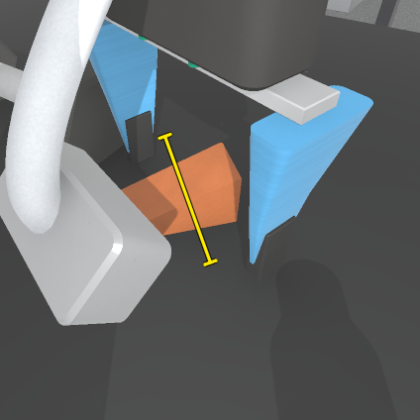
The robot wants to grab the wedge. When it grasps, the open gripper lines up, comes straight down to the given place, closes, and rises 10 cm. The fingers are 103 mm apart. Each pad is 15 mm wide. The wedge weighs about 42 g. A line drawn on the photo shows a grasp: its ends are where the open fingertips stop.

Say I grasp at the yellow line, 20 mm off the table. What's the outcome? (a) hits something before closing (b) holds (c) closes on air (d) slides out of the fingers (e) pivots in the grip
b
